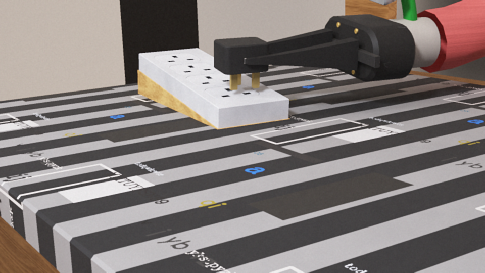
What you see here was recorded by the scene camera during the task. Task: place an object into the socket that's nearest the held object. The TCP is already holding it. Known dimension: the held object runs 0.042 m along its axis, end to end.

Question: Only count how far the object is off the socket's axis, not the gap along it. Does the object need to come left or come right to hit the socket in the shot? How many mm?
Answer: Left, 8 mm
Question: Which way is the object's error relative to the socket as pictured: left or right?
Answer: Right
